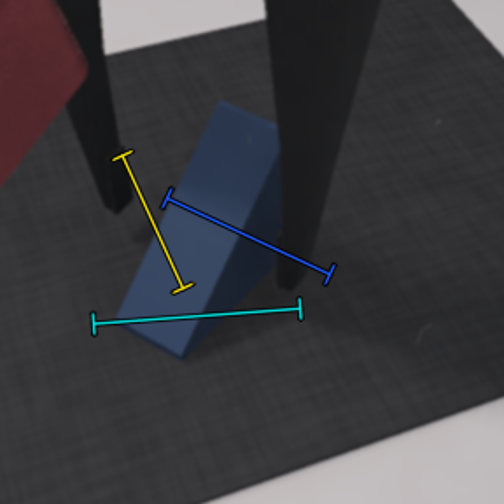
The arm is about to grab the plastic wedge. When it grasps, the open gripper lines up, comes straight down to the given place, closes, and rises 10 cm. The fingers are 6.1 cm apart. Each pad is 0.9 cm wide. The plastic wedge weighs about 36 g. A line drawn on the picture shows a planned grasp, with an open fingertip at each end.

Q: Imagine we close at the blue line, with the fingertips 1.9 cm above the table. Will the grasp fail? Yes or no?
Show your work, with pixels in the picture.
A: Open fingertips: (167, 198) and (329, 274)
Way in: clear.
The fingers overlap it by 2.0 cm from their tips.
Width at the pads: 2.5 cm
Once gripped, the pads press on it head-on.
Weight: about 36 g
Center of mass: (220, 232), 0.2 cm horizontally from the middle of where it's gripped
The pads can hold that.
Answer: No
